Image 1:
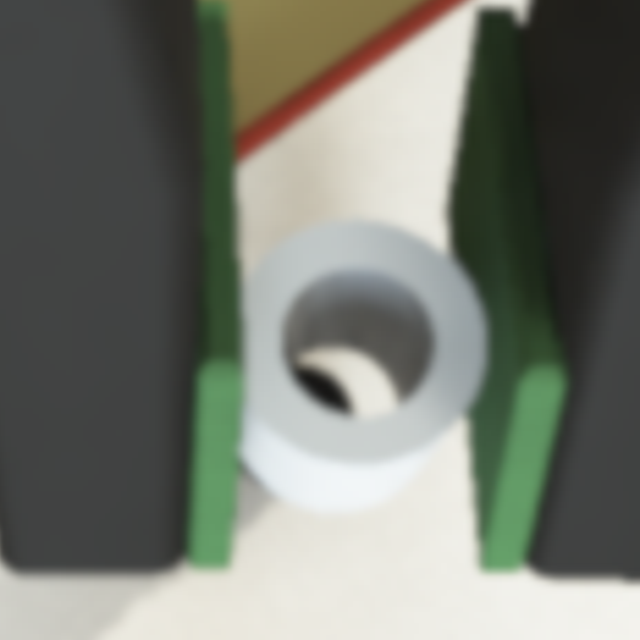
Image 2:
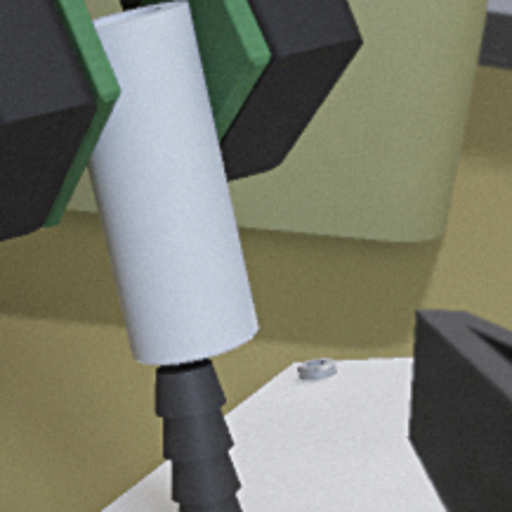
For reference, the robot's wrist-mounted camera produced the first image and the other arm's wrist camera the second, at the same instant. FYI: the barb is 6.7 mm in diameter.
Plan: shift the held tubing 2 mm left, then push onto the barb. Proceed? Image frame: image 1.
Not yet. Swing the held tubing's tail end 3 degrees right, pivoting on its leading end. Then make that move, and push it straight on.

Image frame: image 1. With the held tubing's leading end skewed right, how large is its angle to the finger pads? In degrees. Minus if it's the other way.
3

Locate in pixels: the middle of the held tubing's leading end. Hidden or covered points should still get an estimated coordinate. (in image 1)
[333, 409]

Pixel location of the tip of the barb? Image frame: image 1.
[304, 410]

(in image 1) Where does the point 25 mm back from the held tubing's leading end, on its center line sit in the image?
[353, 354]

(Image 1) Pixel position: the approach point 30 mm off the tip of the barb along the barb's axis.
[354, 343]

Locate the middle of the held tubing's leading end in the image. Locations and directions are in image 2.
[195, 343]

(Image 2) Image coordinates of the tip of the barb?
[183, 365]

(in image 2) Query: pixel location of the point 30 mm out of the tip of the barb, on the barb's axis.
[123, 35]

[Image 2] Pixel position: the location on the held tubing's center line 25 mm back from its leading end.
[134, 73]

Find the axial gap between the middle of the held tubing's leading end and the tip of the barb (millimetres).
2 mm

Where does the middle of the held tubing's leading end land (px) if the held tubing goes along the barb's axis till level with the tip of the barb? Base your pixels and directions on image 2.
[198, 361]

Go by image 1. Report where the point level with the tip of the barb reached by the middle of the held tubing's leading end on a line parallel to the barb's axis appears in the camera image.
[330, 413]

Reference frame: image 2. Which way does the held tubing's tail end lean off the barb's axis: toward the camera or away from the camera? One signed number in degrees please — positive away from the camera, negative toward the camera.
-1
